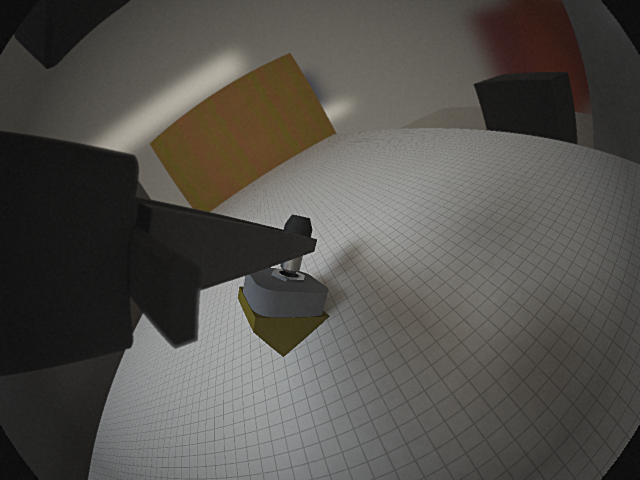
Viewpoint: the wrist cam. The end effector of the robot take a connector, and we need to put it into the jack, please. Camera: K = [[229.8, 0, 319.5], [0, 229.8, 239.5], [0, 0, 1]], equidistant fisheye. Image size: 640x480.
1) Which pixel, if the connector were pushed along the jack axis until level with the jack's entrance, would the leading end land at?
(288, 275)
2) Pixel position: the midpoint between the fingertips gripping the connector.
(298, 240)
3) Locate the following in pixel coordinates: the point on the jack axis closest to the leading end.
(289, 269)
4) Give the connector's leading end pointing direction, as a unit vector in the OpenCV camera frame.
[-0.22, 0.97, 0.10]
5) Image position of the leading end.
(289, 270)
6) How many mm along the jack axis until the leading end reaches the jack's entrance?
3 mm
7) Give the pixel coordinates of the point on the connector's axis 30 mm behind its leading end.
(298, 226)
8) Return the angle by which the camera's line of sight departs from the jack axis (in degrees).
74 deg
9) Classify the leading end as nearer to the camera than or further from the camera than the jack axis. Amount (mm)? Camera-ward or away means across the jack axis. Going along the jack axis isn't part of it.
Hard to tell from this view: somewhere between 7 mm nearer and 4 mm further. A closer look or another angle would help.
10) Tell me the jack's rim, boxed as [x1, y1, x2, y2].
[279, 270, 298, 277]
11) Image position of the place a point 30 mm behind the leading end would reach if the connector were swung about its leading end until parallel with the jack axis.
(299, 226)
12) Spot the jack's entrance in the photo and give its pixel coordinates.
(288, 274)
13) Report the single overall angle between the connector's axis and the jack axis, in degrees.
1 deg
